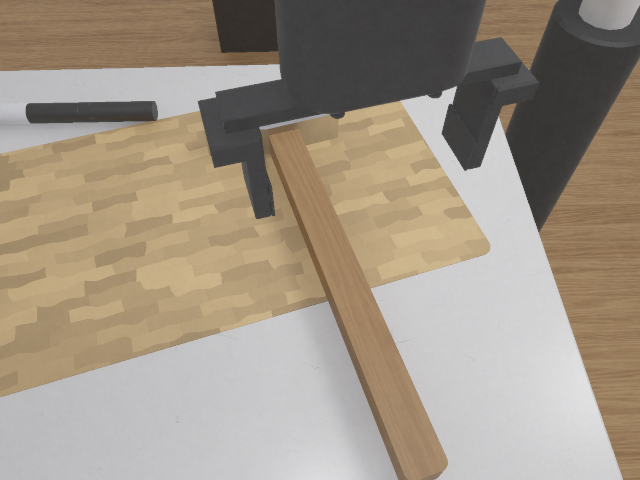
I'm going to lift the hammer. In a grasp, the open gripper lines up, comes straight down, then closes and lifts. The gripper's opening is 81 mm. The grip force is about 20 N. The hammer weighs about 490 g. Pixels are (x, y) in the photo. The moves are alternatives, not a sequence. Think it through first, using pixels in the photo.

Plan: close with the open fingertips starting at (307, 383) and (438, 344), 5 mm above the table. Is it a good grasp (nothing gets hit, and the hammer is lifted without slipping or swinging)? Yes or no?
Way in: clear.
The fingers overlap it by 14 mm from their tips.
Width at the pads: 23 mm
Once gripped, the pads press on it head-on.
Weight: about 490 g
Center of mass: (290, 144), 180 mm horizontally from the middle of where it's gripped
That's more twist than the pads can resist.
Answer: No

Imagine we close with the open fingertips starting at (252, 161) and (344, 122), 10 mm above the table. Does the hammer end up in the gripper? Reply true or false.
Way in: clear.
The fingers overlap it by 16 mm from their tips.
Width at the pads: 63 mm
Once gripped, the pads press on it about 10° from head-on.
Weight: about 490 g
Center of mass: (290, 144), 12 mm horizontally from the middle of where it's gripped
The pads can hold that.
Answer: true

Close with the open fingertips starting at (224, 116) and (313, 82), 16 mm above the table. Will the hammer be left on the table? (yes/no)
Way in: clear.
Between the pads: nothing. They close 3 mm to the side of it.
Answer: yes

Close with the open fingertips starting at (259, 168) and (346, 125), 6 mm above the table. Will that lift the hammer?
Way in: clear.
The fingers overlap it by 20 mm from their tips.
Width at the pads: 63 mm
Once gripped, the pads press on it about 15° from head-on.
Weight: about 490 g
Center of mass: (290, 144), 13 mm horizontally from the middle of where it's gripped
The pads can hold that.
Answer: Yes

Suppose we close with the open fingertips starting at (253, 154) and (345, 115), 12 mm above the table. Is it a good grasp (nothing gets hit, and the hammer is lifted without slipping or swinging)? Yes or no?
Way in: clear.
The fingers overlap it by 13 mm from their tips.
Width at the pads: 69 mm
Once gripped, the pads press on it about 15° from head-on.
Weight: about 490 g
Center of mass: (290, 144), 13 mm horizontally from the middle of where it's gripped
The pads can hold that.
Answer: Yes

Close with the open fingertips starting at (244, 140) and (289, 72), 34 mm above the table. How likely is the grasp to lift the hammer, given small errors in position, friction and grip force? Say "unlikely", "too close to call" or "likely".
Way in: clear.
Between the pads: nothing. They close 8 mm short of it.
Answer: unlikely
